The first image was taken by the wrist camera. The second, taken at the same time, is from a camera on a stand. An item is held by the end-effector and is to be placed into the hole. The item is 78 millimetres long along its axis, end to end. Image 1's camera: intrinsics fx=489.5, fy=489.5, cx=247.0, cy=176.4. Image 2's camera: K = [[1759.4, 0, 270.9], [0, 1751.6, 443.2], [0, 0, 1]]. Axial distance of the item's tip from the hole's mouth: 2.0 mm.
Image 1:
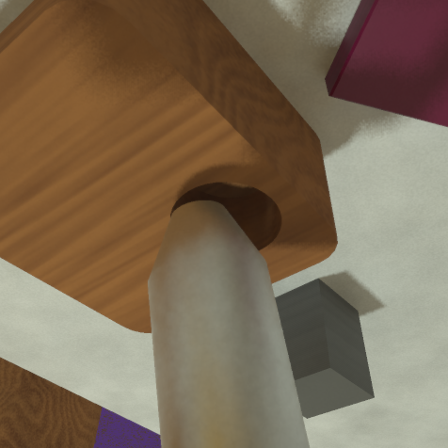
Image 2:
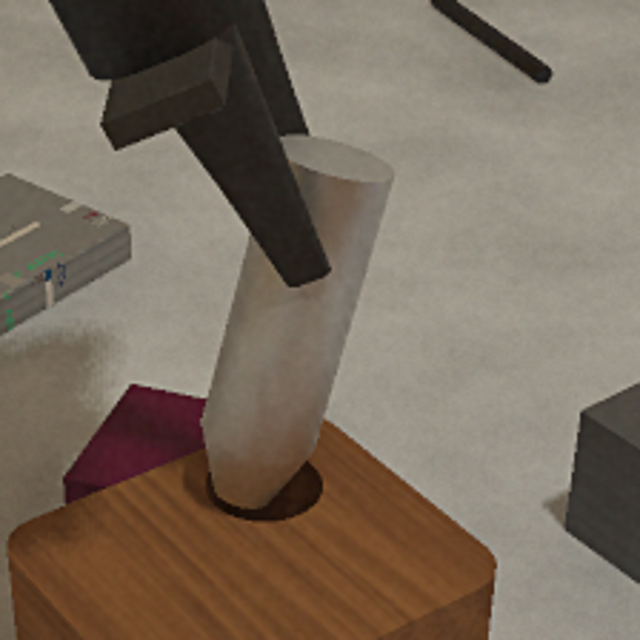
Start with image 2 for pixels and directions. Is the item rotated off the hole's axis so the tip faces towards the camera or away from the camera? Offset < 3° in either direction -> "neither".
towards
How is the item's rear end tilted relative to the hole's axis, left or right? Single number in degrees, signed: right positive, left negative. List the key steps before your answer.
Tip at (241, 493)
50 mm back along its center line: (299, 285)
If it were straight, that would be at (241, 298)
The difference has a component of 58.2 px right
At about 4.94 px/mm, that's 58.2 / 4.94 = 11.8 mm
Its rear end leans asin(11.8 / 50) = 14° that way, so its tip points left
So: 14
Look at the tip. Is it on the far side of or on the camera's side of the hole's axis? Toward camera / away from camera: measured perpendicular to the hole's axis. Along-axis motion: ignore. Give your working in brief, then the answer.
Image 2: tip at (241, 493), hole at (264, 484)
Image 1: tip at (198, 215), hole at (226, 222)
Let g be the gap along the axis, d the offset away from image 2's camera, and s the offset to the right in image 2
s ≈ -4.9 mm
In image 2 it looks -2.0 mm out along the axis: 0.79 g + 0.62 d = -2.0
In image 1 it looks -6.2 mm across the axis (right is positive): 0.99 d + 0.1 s = -6.2
Solving: g = 2.0 mm, d = -5.8 mm
So: camera's side
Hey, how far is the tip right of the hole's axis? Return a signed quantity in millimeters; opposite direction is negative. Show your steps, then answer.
Tip at (241, 493), hole at (264, 484)
Gap along the axis ≈ 2.0 mm
Pushed straight in, it lands at (241, 500)
Its miss has a component of 22.3 px left
Scale that way ≈ 4.57 px/mm
Offset = 22.3 / 4.57 = 4.9 mm
So: -4.9
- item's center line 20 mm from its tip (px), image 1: (212, 299)
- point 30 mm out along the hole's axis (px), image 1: (221, 340)
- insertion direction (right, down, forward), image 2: [-0.01, 0.80, 0.60]
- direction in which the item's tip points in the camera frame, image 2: [-0.24, 0.87, 0.43]
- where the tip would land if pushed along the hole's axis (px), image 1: (199, 208)
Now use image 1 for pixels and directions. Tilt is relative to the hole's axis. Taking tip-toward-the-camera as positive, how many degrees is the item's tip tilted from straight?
12 degrees
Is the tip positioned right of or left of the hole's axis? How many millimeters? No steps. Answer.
6.4 mm left
